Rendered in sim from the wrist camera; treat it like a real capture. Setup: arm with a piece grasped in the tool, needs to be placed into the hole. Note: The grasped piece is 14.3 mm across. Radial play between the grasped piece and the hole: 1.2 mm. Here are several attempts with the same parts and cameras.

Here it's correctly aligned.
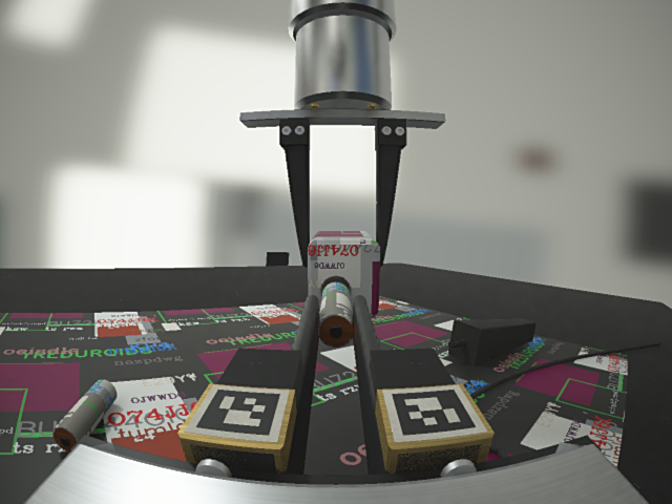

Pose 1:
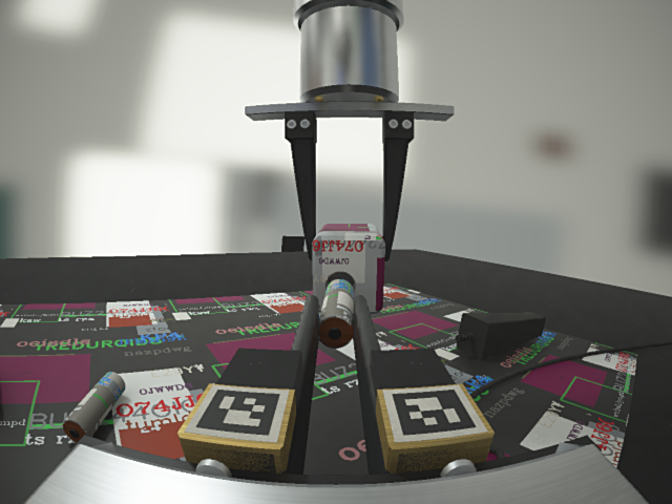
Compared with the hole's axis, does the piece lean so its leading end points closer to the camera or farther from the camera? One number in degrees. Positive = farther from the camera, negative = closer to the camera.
0
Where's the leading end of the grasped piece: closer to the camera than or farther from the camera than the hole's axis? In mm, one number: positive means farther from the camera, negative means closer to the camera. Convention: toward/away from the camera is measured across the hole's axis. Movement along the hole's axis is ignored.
0
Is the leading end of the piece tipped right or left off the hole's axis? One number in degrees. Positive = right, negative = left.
0
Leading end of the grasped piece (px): [339, 291]
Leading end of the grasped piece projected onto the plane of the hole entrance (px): [340, 287]

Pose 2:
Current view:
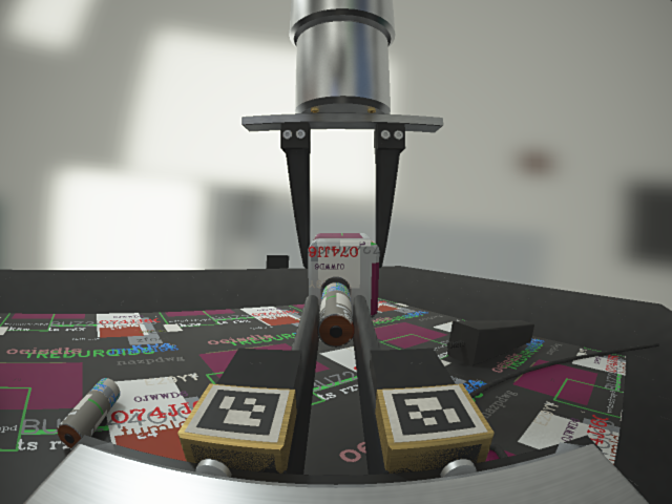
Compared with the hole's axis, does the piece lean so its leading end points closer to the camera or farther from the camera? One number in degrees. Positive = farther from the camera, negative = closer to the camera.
0
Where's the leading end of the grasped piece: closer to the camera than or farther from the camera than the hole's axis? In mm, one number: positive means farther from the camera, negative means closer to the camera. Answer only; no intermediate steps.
-1
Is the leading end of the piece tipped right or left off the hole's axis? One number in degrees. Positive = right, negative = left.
0
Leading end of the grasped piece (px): [336, 295]
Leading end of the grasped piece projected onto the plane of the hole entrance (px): [336, 290]

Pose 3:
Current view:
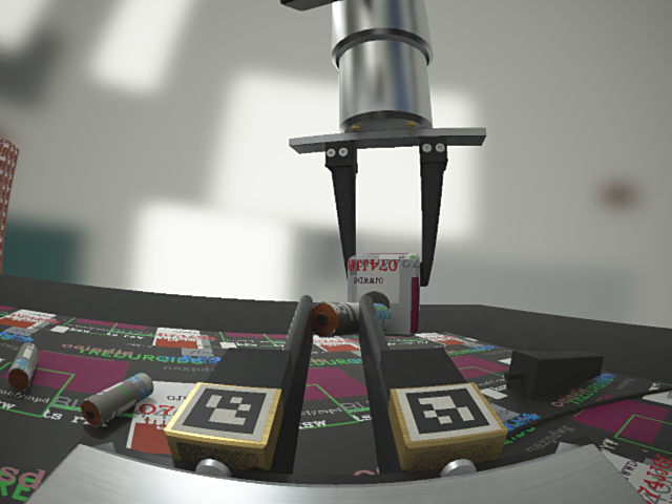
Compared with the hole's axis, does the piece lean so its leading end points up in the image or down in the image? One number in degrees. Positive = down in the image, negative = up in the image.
+10
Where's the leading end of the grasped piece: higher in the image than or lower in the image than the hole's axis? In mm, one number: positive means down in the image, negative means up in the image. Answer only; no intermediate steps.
+4
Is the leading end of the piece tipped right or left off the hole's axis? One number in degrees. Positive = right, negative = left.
+19
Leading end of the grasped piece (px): [378, 317]
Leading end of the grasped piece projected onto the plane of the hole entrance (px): [380, 314]

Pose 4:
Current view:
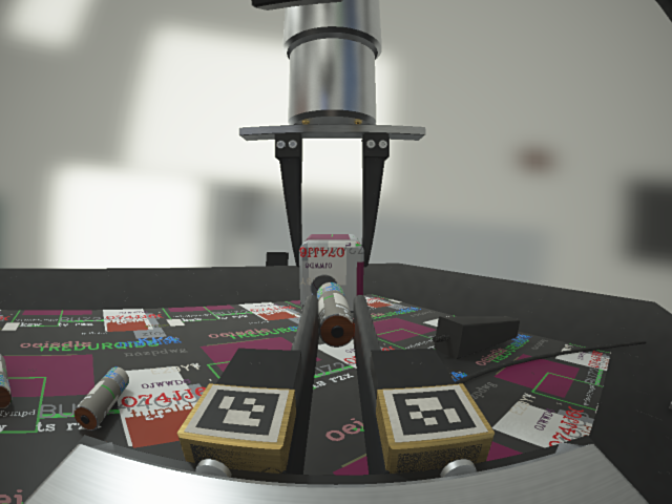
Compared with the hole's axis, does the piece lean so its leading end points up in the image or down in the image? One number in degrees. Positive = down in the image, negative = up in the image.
0
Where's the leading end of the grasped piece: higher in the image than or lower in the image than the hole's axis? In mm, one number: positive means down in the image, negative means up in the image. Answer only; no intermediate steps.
-4
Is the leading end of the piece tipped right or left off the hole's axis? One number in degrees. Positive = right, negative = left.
-4
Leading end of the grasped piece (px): [330, 295]
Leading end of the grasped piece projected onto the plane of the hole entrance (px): [331, 281]

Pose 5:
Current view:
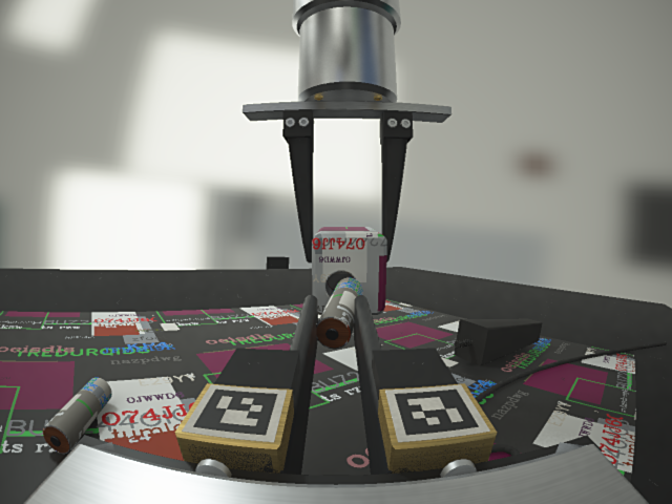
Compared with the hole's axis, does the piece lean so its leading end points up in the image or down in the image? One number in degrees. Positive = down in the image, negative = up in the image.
-5
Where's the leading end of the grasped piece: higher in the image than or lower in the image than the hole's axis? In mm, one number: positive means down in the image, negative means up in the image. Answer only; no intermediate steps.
+2
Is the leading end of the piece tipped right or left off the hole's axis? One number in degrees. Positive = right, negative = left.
+10
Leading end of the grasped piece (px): [349, 290]
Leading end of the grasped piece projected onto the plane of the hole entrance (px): [349, 289]

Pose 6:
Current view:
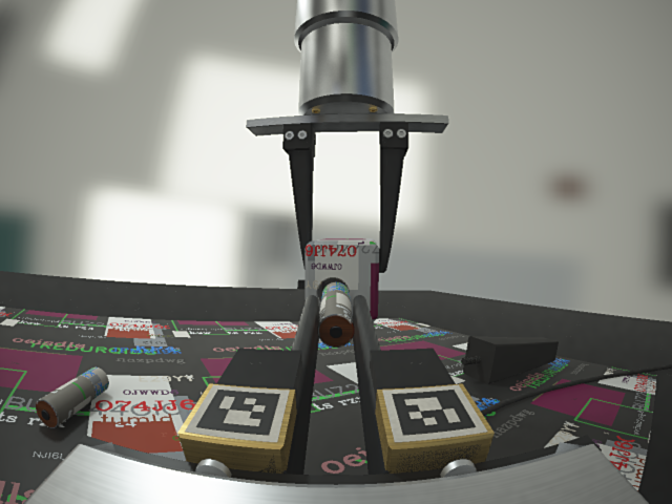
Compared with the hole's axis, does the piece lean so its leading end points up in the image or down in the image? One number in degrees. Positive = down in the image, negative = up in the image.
-5
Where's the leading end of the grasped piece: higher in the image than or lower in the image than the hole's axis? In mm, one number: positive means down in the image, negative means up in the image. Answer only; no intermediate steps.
+1
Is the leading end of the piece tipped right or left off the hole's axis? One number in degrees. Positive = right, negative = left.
-6
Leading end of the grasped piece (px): [335, 295]
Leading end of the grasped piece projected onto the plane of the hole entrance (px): [336, 294]

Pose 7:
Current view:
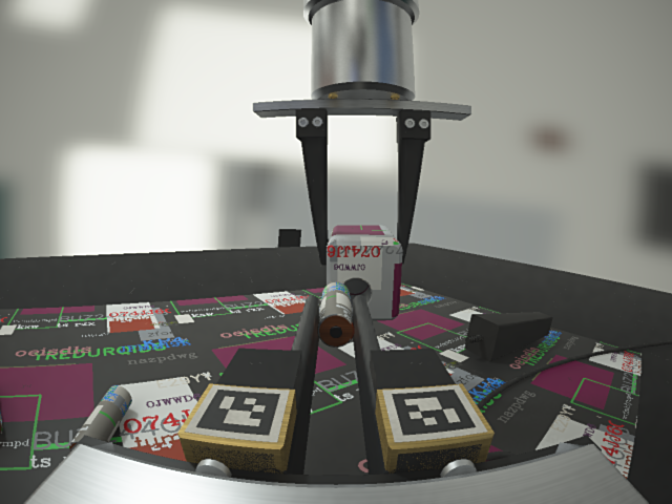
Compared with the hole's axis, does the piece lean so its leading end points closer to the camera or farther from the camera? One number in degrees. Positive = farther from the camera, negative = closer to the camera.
+4
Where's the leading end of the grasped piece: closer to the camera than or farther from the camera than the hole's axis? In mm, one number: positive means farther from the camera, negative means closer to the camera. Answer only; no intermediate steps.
+1
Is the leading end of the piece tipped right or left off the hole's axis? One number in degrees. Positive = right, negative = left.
-2
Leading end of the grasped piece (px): [336, 295]
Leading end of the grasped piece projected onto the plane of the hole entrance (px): [336, 294]
